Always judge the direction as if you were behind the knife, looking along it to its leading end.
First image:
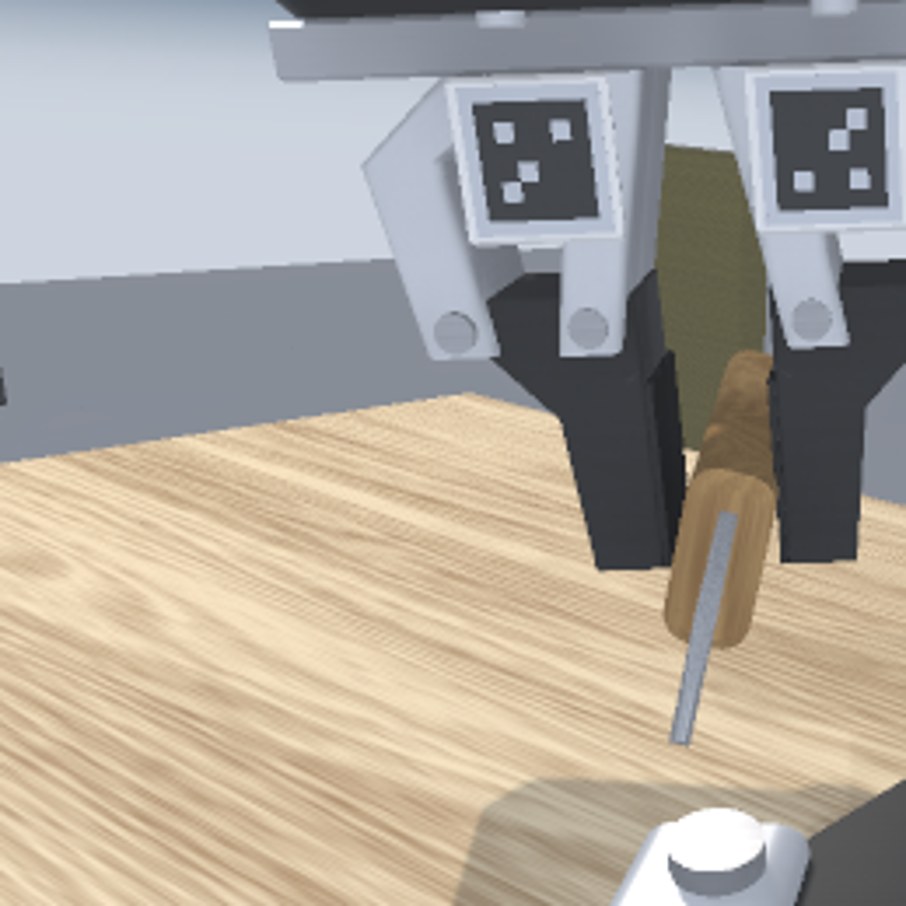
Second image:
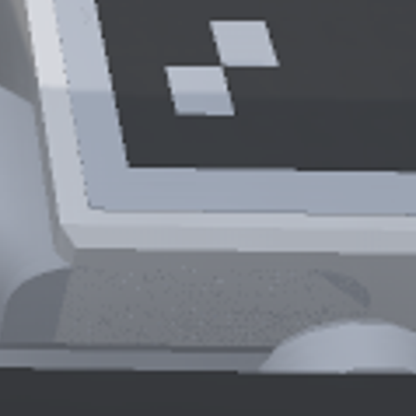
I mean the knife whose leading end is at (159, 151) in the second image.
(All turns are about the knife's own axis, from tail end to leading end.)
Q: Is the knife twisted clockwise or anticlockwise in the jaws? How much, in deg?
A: anticlockwise, 16°
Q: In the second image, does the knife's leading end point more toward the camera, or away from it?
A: away
